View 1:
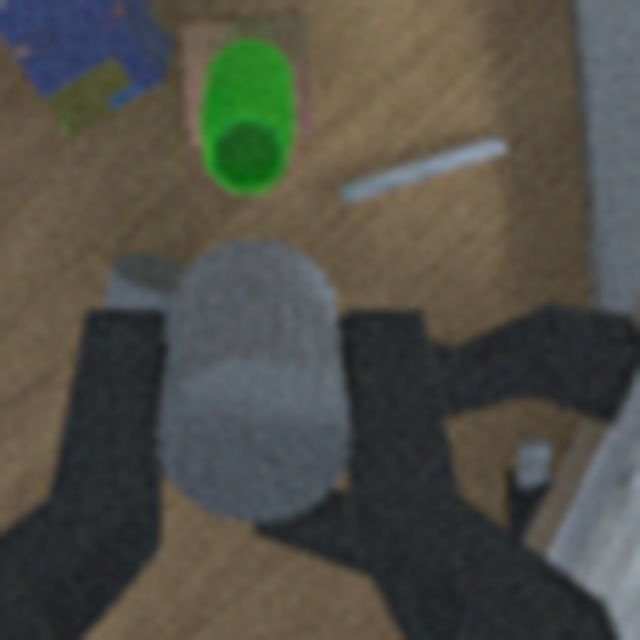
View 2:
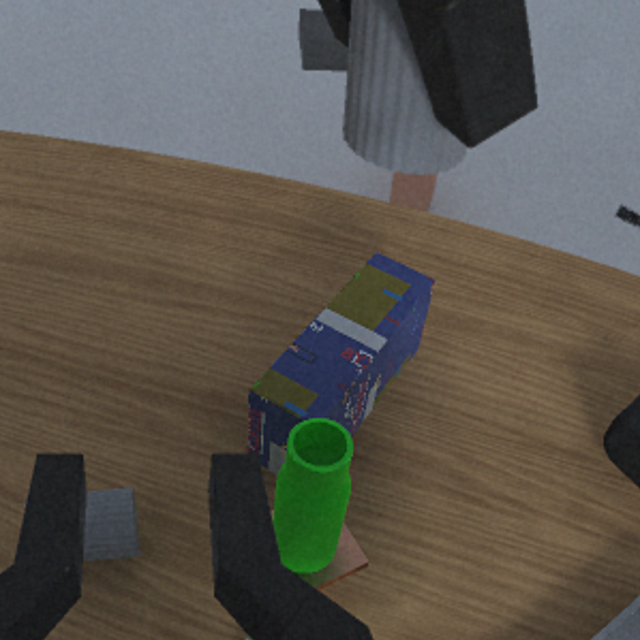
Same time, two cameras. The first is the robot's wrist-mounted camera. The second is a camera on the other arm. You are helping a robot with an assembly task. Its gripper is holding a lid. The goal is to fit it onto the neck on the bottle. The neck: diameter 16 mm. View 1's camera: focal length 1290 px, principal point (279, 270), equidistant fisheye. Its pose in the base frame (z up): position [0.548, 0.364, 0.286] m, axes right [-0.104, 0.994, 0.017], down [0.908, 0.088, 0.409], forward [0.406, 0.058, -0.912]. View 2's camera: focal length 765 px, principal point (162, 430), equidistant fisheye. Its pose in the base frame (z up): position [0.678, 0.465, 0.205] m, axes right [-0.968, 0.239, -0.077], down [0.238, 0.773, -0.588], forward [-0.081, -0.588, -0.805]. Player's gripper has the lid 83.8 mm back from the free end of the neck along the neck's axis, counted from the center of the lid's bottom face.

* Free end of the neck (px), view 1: (246, 155)
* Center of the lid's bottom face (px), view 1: (254, 312)
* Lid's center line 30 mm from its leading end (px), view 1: (254, 436)
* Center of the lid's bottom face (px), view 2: (404, 139)
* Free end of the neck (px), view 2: (320, 443)
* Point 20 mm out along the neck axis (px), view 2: (328, 391)
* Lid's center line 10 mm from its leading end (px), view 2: (412, 86)
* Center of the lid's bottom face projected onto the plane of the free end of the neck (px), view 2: (352, 438)
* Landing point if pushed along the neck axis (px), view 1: (255, 116)

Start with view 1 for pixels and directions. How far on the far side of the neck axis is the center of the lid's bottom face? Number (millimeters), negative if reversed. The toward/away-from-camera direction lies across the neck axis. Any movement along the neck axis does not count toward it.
-7.9

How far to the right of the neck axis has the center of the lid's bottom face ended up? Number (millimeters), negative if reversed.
1.5

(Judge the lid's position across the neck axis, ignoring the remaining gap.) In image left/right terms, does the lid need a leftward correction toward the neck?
Yes

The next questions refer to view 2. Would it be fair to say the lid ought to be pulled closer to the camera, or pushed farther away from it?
pulled

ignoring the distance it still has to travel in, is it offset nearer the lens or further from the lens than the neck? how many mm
further from the lens, 3.2 mm
